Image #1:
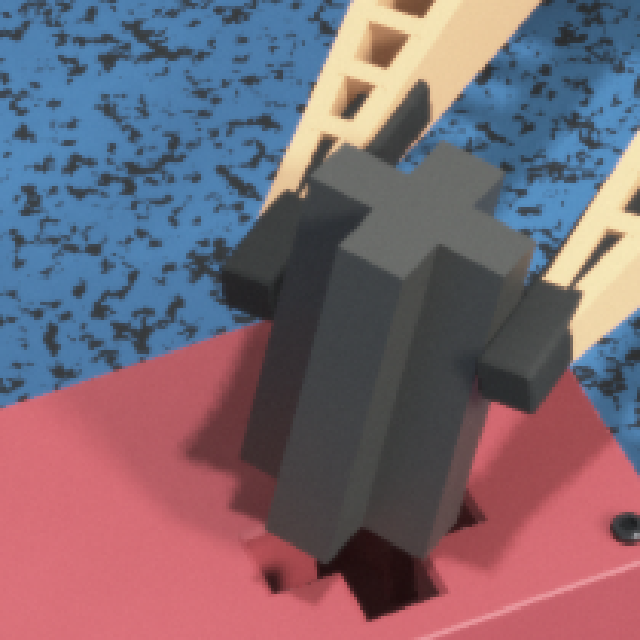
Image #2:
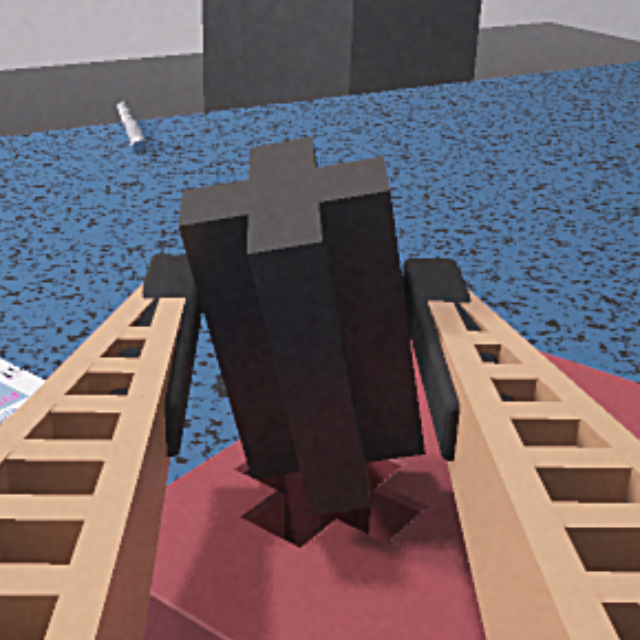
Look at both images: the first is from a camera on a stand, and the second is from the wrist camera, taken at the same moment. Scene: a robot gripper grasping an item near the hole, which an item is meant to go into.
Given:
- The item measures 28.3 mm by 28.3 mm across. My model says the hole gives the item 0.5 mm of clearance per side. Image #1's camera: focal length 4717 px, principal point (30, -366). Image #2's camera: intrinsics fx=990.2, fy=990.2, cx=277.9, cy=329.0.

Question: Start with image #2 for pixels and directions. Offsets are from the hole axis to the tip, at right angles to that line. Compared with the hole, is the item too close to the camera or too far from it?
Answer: Too far
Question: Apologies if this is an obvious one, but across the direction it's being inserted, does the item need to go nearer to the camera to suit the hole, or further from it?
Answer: nearer
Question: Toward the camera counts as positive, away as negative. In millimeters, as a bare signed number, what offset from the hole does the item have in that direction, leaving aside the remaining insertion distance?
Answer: -1
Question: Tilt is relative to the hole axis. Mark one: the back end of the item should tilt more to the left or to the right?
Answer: right
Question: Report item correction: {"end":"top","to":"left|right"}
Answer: {"end":"top","to":"right"}
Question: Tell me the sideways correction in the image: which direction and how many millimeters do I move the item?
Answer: Left, 1 mm
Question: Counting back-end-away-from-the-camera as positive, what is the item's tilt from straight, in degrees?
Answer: -12 degrees
